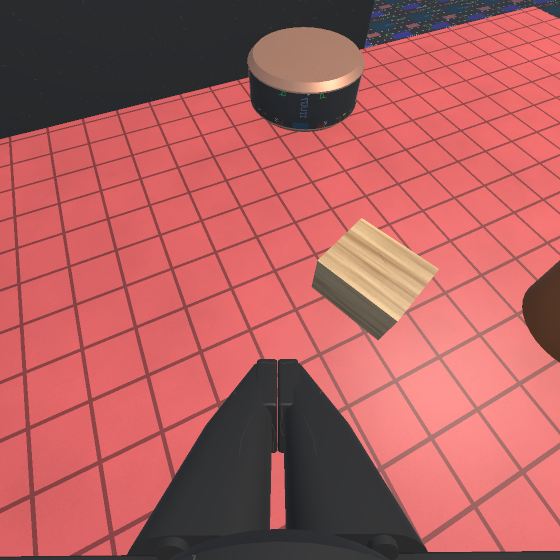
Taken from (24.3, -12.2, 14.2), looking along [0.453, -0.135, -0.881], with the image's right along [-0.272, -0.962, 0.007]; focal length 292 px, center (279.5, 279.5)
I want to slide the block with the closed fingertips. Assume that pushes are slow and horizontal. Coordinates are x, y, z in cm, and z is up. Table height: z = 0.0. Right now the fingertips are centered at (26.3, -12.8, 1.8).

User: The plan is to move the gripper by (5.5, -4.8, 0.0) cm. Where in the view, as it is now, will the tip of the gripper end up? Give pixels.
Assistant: (338, 246)

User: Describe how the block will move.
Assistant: It slides, and turns clockwise by about 30° (seen from above).

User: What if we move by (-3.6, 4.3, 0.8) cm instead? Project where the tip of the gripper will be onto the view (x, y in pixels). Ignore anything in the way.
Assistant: (174, 531)

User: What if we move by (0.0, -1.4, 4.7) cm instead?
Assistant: (326, 336)
